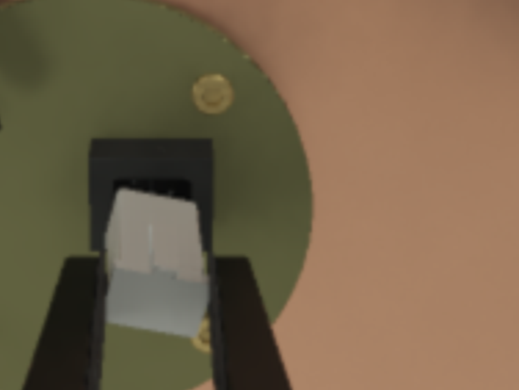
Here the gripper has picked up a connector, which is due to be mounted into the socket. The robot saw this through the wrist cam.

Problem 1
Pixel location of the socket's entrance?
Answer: [151, 205]
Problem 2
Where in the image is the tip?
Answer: [151, 218]
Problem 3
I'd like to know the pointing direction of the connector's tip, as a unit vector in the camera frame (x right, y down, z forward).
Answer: [-0.04, -0.50, 0.87]
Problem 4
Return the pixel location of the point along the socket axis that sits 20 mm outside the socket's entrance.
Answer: [150, 260]
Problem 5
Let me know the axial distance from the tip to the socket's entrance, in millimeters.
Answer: 5.0
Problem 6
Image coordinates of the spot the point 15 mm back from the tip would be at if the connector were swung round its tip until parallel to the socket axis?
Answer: [150, 260]
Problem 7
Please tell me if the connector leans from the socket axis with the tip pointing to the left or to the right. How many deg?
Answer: 2° left
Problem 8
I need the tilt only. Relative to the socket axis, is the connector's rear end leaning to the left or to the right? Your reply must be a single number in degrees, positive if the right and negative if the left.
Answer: 2
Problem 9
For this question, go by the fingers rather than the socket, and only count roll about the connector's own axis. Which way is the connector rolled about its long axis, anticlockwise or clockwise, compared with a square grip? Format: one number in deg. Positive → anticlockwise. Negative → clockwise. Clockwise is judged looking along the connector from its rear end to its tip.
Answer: -14
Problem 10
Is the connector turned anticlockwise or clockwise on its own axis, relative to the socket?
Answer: Clockwise
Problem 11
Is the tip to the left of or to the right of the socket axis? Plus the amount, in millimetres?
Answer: 0.0 mm
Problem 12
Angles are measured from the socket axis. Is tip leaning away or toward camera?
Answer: toward
